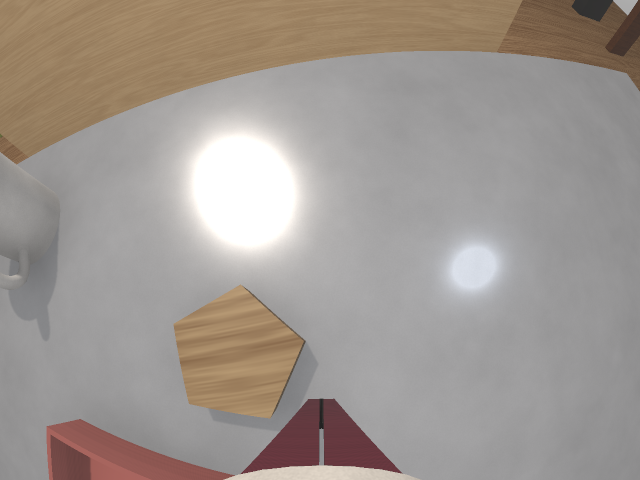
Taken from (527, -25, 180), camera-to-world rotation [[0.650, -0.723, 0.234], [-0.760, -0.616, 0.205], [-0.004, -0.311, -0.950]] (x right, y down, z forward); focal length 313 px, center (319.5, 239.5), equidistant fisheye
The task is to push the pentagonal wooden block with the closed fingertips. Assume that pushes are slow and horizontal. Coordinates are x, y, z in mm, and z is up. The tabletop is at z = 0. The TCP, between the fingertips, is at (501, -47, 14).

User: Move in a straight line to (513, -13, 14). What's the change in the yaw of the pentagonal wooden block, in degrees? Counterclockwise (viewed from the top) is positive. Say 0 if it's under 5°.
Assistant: 22
